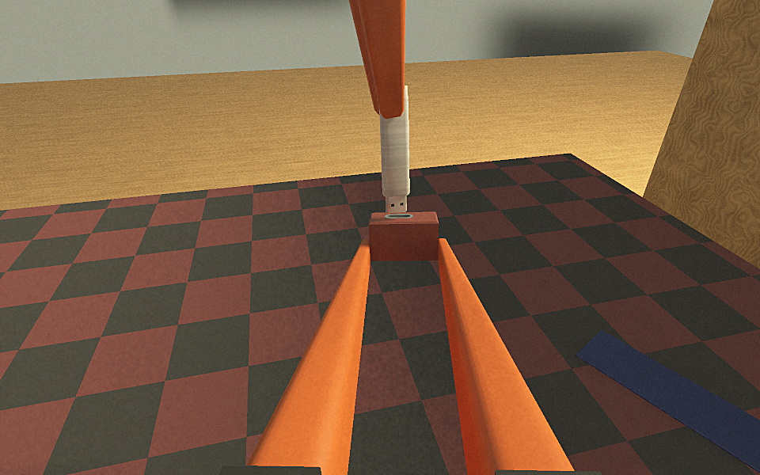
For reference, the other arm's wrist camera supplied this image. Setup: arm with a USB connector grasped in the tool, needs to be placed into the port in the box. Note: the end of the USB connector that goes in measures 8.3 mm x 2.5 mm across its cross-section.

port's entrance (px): (398, 216)
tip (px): (396, 211)
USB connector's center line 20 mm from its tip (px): (395, 160)
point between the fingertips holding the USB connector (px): (389, 115)

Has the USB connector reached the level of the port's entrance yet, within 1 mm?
no
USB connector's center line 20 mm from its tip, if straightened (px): (395, 160)
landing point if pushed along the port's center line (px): (396, 218)

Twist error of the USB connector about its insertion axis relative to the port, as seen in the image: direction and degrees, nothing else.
counterclockwise 18°

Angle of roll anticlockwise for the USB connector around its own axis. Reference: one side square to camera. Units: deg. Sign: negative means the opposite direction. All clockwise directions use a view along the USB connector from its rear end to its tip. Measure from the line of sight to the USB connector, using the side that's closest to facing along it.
17

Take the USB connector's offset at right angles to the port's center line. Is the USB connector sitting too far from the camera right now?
No

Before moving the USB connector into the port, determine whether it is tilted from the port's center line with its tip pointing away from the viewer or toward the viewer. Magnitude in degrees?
1° away

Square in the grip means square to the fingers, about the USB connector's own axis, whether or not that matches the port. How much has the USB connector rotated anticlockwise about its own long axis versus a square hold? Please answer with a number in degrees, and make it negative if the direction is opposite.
2
